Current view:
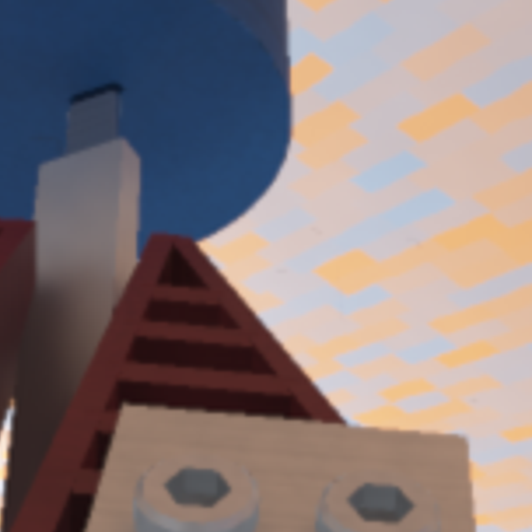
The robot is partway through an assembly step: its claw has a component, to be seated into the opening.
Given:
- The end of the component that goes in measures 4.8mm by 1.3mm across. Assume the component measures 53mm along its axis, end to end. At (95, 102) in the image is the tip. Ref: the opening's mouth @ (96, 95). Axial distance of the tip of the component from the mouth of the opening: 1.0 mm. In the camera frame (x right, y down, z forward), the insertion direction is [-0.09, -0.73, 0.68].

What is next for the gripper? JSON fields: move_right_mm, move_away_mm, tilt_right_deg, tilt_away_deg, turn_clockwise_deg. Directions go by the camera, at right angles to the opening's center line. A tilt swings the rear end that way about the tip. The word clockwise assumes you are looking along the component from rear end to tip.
{"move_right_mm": 0.0, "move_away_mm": 0.0, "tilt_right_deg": 0, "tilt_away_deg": 0, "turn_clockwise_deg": 0}
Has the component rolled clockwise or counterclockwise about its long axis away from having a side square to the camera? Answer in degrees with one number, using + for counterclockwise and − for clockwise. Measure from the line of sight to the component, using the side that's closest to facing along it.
32.0
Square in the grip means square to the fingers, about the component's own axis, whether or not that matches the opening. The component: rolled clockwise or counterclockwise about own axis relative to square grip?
counterclockwise
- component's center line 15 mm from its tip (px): (84, 235)
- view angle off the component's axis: 45.1°
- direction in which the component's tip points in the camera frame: [-0.09, -0.73, 0.68]
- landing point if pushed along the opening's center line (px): (96, 94)
